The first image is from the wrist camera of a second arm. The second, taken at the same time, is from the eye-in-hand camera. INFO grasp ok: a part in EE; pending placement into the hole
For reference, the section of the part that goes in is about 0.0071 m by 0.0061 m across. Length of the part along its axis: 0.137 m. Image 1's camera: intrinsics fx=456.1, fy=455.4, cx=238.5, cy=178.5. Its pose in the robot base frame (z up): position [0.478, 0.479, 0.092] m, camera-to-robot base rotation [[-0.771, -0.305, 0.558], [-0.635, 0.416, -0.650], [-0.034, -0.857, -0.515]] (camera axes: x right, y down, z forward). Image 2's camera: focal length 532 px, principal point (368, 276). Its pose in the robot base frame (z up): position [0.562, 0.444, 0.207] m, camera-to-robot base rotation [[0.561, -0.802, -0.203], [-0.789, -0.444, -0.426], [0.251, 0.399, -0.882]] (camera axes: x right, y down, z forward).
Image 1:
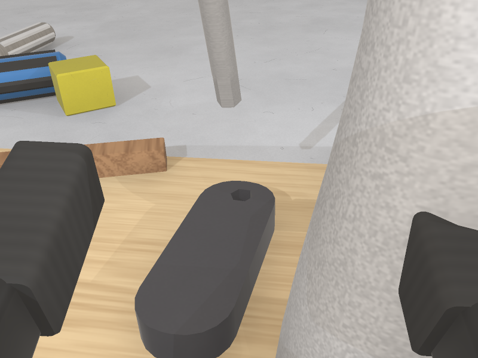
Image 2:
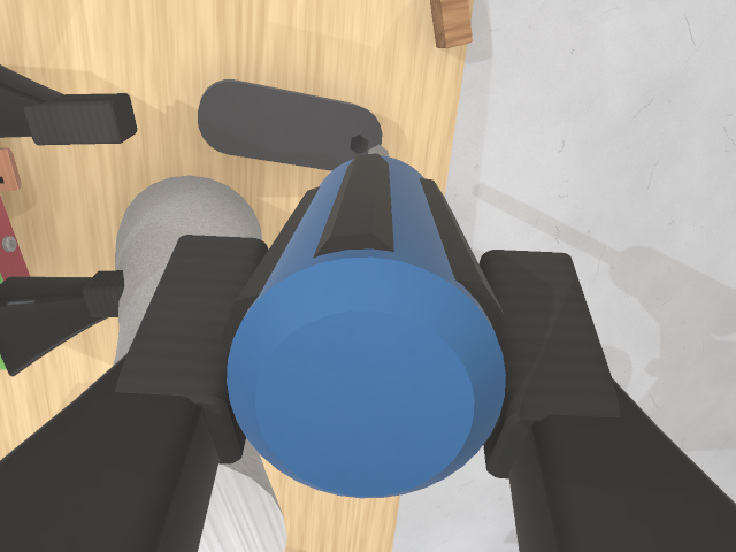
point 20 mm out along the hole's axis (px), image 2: (373, 154)
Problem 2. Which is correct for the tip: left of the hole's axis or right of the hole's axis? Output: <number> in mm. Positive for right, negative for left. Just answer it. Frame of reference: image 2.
-1.8
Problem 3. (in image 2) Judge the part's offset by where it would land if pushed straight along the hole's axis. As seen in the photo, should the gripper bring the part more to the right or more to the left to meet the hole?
It should bring it more to the right.
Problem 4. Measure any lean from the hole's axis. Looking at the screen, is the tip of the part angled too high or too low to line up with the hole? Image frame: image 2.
Too low
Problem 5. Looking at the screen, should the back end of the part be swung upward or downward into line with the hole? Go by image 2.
downward
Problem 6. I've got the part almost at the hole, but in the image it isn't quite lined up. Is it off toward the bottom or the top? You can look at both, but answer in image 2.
top
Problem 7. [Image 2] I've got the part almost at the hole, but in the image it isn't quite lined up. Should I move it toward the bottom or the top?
bottom
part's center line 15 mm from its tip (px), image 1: (222, 56)
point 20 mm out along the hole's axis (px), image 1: (239, 139)
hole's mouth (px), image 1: (241, 194)
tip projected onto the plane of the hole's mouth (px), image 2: (354, 138)
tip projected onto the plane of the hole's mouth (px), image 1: (234, 197)
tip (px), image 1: (229, 101)
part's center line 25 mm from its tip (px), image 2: (377, 168)
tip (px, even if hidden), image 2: (378, 155)
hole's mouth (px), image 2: (359, 144)
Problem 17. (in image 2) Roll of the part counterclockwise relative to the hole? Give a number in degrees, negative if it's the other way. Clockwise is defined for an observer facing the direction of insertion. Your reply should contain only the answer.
9
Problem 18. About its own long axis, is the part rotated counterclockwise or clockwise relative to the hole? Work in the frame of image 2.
counterclockwise
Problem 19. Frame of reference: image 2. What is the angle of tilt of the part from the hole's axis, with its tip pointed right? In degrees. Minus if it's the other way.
16
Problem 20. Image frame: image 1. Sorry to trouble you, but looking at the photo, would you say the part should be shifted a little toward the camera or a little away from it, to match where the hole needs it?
away
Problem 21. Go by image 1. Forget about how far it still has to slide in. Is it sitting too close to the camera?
Yes
